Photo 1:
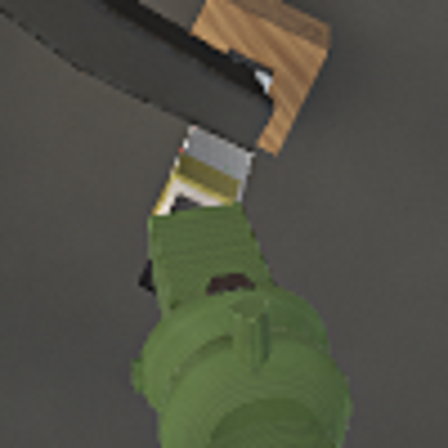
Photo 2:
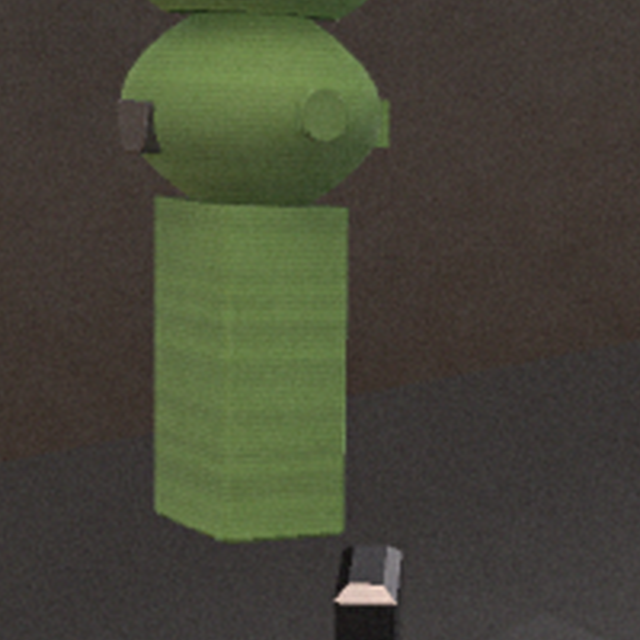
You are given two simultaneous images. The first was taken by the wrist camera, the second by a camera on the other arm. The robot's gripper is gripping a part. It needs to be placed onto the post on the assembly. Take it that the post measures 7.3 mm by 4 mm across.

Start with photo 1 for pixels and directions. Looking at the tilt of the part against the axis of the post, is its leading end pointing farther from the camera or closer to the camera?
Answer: Closer
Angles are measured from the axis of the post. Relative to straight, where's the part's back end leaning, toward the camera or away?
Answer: It's leaning away from the camera.
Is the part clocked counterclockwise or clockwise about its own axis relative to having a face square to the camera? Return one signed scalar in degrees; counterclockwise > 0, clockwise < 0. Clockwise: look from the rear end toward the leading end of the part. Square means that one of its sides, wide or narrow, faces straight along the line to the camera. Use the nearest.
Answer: -13
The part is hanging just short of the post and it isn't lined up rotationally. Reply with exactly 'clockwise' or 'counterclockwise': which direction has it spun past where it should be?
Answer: counterclockwise
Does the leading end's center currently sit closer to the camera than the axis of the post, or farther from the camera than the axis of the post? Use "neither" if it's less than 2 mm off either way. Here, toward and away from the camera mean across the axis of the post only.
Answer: Closer
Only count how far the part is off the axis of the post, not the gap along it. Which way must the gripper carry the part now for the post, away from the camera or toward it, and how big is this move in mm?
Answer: Away from the camera, 8 mm.
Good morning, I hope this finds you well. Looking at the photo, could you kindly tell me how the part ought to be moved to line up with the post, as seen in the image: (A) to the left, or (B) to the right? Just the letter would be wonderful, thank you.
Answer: A
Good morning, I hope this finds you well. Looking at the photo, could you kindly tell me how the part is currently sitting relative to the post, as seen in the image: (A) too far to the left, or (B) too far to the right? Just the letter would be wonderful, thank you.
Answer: B
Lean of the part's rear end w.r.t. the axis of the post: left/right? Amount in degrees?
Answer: 17° right
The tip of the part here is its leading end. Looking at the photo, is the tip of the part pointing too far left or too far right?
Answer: It's pointing too far left.
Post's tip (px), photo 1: (169, 286)
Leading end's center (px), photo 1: (197, 239)
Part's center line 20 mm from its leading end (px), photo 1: (224, 324)
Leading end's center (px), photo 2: (248, 525)
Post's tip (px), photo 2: (368, 564)
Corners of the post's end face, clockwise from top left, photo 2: (354, 544), (387, 545), (383, 585), (348, 584)
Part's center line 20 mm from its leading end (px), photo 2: (250, 215)
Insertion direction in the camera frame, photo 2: [-0.07, 0.88, 0.47]
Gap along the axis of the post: 2 mm
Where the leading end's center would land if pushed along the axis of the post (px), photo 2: (249, 558)
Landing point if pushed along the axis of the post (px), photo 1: (199, 232)
